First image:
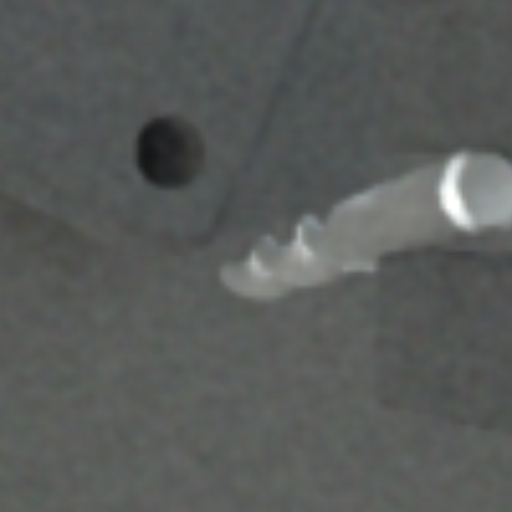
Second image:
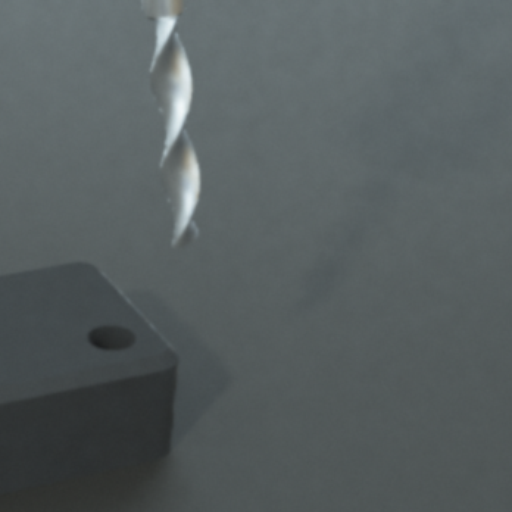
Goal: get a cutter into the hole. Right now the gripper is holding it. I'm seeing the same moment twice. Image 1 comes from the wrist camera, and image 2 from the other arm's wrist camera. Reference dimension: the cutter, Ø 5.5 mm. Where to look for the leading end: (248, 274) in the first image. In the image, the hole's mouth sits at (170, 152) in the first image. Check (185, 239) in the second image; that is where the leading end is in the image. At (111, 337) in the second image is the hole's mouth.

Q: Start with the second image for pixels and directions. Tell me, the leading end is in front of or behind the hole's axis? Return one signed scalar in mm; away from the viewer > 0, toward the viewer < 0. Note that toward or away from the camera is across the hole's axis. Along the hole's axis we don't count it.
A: -7
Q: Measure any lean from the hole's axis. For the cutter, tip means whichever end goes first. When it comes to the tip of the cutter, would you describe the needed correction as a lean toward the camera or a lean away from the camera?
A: Toward
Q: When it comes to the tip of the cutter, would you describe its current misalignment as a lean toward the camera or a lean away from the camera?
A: Away
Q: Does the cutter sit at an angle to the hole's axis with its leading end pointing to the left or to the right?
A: right
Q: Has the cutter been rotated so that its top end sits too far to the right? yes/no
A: no
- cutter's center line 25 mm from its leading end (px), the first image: (326, 246)
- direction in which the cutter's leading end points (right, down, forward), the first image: [-0.13, 0.11, 0.99]
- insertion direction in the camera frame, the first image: [-0.24, 0.01, 0.97]
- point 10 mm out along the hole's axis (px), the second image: (114, 280)
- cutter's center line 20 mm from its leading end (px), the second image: (173, 107)
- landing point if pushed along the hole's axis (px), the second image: (175, 364)
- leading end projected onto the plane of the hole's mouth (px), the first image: (174, 271)
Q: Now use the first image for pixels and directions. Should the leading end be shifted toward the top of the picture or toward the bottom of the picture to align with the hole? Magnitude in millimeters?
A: up, 12 mm
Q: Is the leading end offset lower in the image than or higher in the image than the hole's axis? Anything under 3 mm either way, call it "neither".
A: lower
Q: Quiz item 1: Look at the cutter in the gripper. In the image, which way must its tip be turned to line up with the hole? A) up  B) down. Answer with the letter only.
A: A
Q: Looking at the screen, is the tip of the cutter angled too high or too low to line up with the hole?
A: Too low
